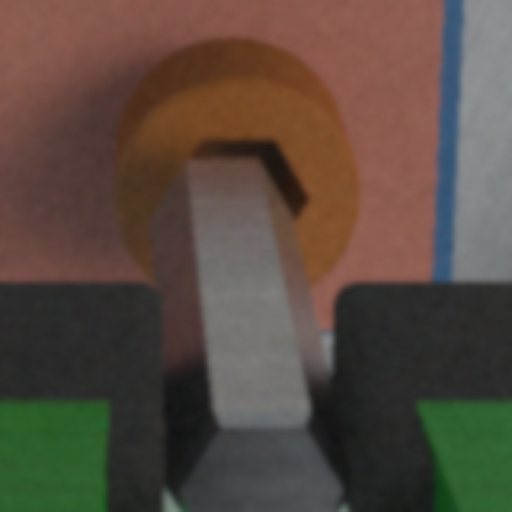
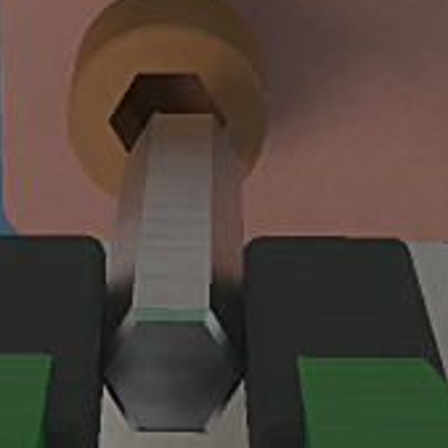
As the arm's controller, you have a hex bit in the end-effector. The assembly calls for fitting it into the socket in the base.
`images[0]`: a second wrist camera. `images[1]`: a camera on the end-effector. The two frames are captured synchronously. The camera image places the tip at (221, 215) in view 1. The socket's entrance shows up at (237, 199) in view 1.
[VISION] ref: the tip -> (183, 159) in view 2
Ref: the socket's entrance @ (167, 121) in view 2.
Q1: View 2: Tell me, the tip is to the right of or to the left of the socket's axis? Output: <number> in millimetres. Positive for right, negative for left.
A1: 1.3
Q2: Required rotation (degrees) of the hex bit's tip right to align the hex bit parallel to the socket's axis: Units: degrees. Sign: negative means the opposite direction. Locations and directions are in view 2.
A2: -1.1
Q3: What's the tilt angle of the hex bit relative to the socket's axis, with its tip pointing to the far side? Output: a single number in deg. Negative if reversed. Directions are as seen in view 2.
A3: 2.0
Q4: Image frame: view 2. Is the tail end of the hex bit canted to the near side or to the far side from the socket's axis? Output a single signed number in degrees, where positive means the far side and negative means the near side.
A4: -2.0
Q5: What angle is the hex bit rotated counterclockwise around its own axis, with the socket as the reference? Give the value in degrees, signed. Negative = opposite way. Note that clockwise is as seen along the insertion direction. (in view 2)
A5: 0.0
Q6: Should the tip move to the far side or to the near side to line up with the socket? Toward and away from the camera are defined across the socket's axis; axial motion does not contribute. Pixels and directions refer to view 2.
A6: Near side
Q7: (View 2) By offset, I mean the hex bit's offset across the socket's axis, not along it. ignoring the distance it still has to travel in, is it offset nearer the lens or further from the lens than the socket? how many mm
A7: further from the lens, 0.9 mm
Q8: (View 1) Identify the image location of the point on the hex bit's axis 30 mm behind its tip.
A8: (250, 417)
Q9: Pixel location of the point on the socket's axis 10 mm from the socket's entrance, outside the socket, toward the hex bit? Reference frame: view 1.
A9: (243, 247)
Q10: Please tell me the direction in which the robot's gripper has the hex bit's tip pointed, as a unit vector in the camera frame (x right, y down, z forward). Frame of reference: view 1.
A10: [-0.02, -0.34, 0.94]
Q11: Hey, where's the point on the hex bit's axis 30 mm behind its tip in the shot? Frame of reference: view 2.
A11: (173, 317)
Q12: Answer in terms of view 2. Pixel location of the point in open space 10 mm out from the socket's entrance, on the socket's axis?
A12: (166, 166)
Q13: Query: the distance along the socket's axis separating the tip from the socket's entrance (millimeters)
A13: 6.2 mm
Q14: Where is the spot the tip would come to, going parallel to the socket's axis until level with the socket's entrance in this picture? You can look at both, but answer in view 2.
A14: (183, 132)
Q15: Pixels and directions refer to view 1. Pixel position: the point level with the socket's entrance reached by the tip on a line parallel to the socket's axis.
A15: (218, 186)
